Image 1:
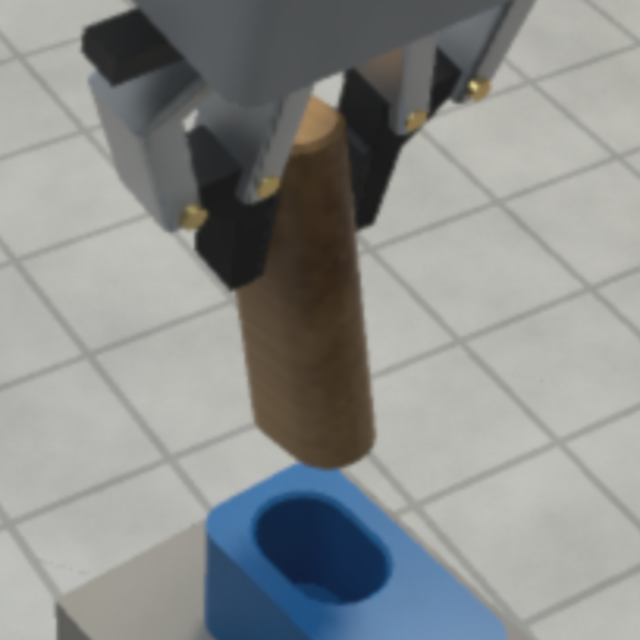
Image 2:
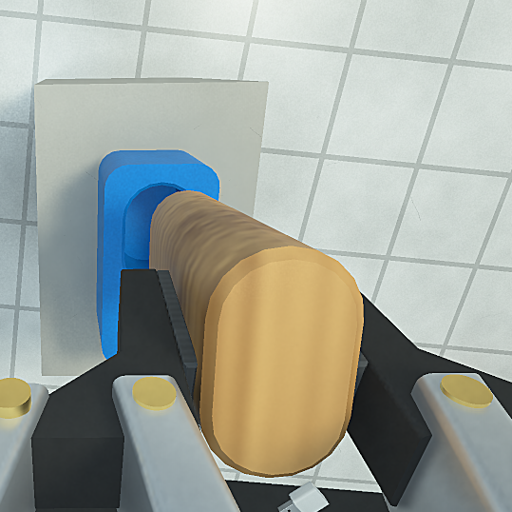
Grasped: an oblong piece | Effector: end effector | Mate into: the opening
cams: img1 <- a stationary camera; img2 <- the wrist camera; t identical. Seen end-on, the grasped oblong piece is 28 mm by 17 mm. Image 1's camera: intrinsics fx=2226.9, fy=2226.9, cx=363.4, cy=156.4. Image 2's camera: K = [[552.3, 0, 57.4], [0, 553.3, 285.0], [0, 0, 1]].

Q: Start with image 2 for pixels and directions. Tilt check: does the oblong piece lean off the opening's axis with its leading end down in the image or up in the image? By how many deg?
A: 6.7 degrees down
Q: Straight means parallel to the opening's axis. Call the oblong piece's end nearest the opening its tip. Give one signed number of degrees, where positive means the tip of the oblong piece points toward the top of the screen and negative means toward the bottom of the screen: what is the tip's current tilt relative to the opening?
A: -6.7
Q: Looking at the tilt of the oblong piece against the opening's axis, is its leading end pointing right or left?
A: Right
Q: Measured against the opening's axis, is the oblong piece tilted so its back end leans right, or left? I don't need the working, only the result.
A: Left
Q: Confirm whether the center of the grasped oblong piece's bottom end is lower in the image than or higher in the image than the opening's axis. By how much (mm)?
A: 5.4 mm higher
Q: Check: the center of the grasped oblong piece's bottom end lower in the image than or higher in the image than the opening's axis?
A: Higher
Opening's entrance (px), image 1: (321, 546)
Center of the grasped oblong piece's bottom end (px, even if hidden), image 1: (314, 430)
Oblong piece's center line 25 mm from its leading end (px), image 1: (302, 329)
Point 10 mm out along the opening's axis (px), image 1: (322, 511)
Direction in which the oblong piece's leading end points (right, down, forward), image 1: [0.08, 0.82, 0.56]
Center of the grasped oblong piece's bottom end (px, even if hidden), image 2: (184, 248)
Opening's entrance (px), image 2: (159, 238)
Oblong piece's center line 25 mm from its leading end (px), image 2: (203, 272)
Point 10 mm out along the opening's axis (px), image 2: (165, 249)
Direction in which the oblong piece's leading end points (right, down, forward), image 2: [0.08, -0.25, 0.97]
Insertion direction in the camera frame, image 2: [0.01, -0.36, 0.93]
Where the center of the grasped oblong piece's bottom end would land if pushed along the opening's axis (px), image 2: (165, 220)
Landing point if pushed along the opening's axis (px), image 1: (309, 527)
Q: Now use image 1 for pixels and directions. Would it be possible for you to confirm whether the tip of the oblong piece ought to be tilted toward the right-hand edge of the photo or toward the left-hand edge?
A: It ought to be tilted toward the left-hand edge.
